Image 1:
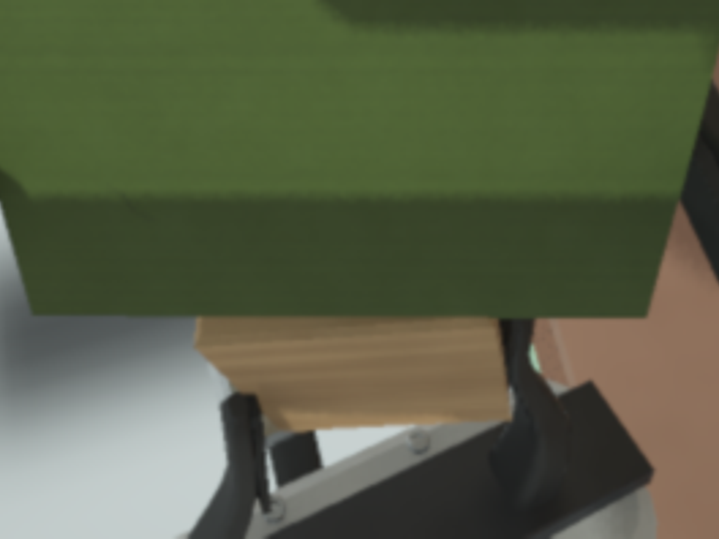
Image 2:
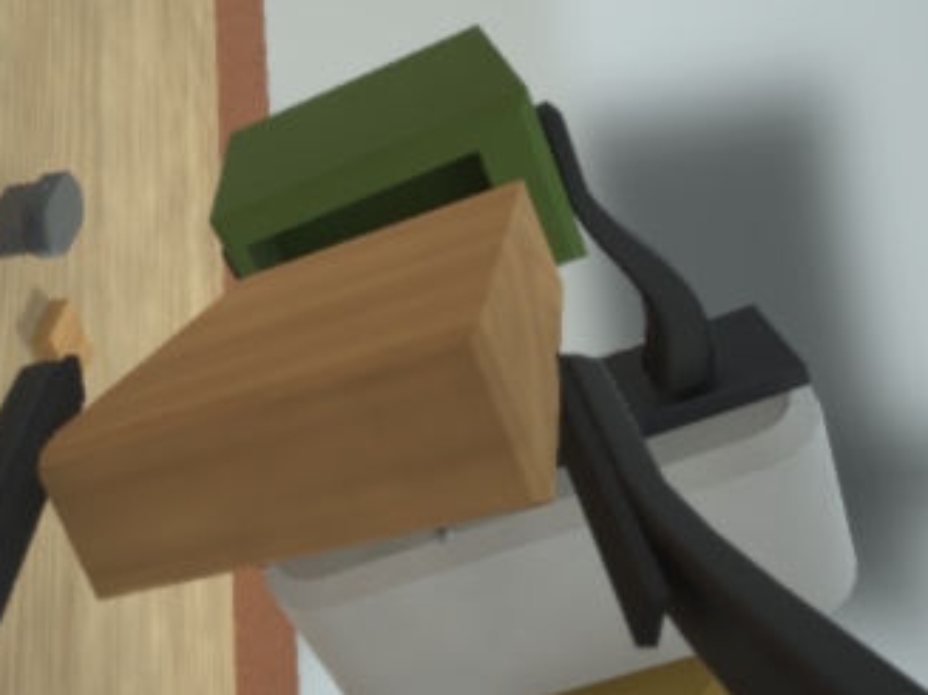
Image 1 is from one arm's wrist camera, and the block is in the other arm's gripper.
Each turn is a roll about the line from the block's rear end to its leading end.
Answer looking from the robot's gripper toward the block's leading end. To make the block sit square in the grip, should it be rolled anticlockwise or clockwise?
clockwise
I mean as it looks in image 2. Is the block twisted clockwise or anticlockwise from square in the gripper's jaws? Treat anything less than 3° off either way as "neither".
anticlockwise
